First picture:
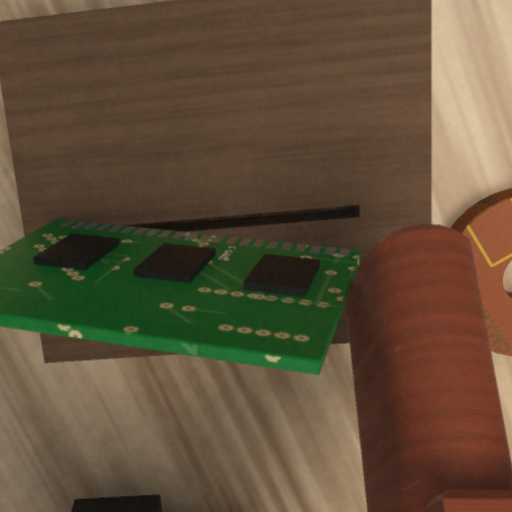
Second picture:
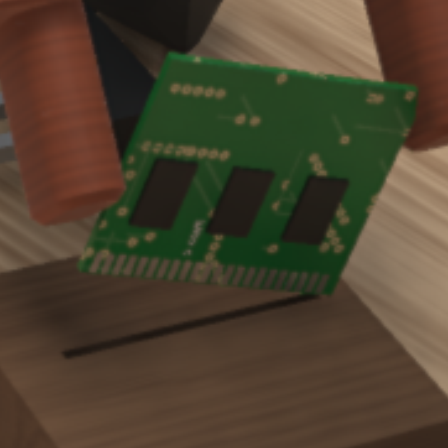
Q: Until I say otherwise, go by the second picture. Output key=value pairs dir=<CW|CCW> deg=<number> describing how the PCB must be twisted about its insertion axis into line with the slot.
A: dir=CCW deg=7
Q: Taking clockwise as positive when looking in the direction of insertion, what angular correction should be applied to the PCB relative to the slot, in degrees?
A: -7°
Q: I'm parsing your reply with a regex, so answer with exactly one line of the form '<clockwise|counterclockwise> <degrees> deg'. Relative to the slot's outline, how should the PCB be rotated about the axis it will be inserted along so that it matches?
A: counterclockwise 7 deg
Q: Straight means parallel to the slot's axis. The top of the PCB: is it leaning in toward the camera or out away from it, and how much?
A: Out away from the camera, 8 degrees
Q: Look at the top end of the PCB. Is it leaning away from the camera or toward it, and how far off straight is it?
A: Away from the camera, 8 degrees
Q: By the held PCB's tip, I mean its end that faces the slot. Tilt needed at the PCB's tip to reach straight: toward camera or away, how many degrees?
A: Away, 8°
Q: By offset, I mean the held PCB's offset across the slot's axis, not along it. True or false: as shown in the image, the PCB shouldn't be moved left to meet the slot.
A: False
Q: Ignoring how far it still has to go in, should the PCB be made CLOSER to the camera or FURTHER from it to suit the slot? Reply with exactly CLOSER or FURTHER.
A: CLOSER
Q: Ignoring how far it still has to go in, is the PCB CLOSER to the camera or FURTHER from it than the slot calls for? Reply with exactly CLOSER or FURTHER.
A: FURTHER
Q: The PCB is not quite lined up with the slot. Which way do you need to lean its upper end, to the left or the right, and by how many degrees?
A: To the left, 12°
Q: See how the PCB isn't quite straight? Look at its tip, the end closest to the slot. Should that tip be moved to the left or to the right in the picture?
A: Right
